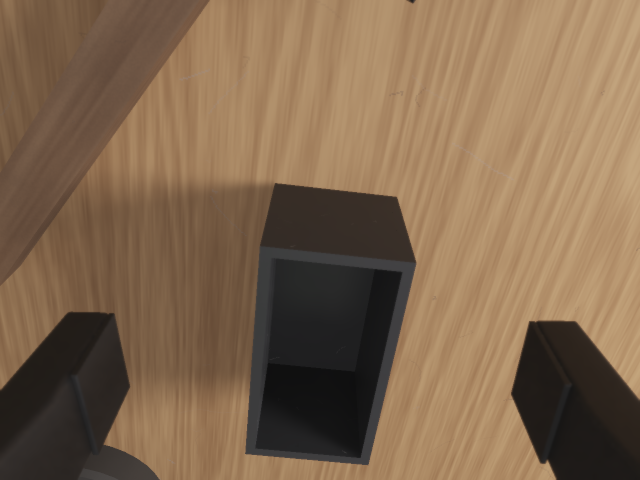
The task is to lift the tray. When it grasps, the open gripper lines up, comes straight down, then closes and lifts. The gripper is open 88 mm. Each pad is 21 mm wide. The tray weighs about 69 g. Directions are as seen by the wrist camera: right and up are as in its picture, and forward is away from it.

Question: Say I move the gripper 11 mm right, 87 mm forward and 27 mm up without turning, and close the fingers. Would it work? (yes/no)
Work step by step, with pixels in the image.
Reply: Open fingertips: (235, 234) and (461, 238)
Their height above the table: 26 mm
Way in: clear.
The fingers overlap it by 29 mm from their tips.
Width at the pads: 54 mm
Once gripped, the pads press on it about 5° from head-on.
Weight: about 69 g
Center of mass: (321, 318), 45 mm horizontally from the middle of where it's gripped
The pads can hold that.
Answer: yes

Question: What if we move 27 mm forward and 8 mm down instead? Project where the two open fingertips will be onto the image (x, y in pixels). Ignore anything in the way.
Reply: (160, 359) and (480, 365)

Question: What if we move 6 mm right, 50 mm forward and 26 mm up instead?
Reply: (200, 236) and (477, 241)

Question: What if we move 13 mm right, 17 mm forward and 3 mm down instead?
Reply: (198, 349) and (544, 356)

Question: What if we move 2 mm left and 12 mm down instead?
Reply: (112, 405) and (507, 413)

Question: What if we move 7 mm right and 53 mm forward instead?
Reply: (207, 316) and (478, 321)

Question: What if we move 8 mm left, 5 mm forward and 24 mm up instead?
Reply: (97, 244) and (476, 250)

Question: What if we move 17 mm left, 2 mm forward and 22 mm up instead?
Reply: (50, 252) and (440, 259)
